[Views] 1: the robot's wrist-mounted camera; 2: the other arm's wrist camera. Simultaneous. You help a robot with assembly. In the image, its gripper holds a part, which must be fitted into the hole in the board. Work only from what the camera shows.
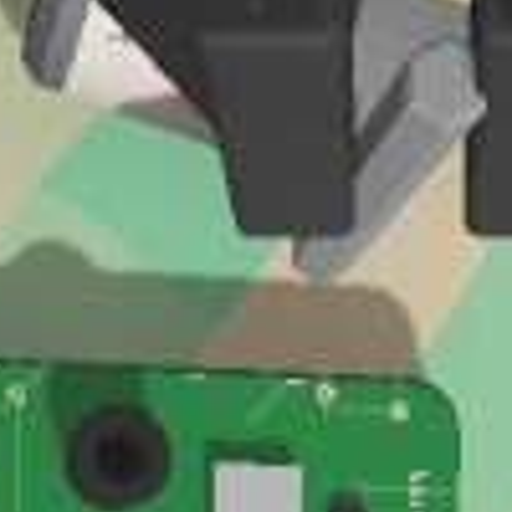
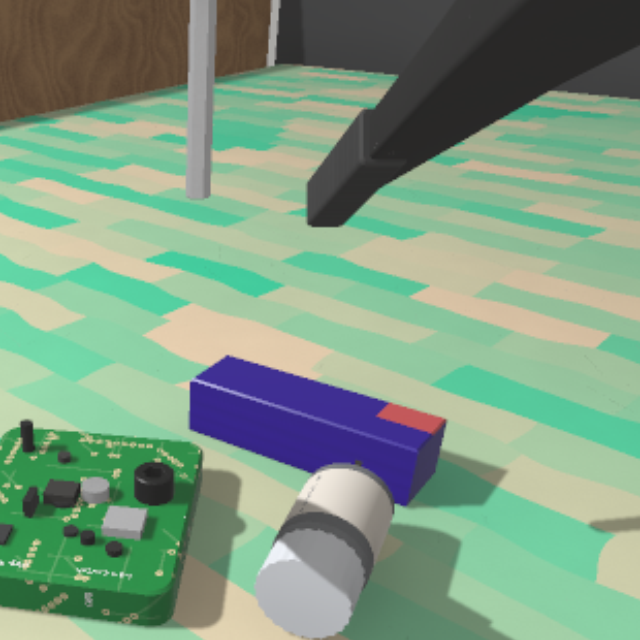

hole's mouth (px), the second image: [154, 471]
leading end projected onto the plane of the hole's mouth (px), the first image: [171, 366]
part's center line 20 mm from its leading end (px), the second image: [200, 89]
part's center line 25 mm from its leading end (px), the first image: [360, 199]
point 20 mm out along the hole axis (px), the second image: [154, 404]

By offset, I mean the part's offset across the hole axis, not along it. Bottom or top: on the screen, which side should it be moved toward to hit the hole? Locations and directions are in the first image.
bottom
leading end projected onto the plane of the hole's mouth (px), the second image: [187, 486]
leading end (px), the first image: [319, 253]
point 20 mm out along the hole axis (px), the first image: [151, 437]
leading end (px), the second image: [197, 197]
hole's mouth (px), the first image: [121, 455]

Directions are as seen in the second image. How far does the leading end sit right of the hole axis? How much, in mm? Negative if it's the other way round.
8.5
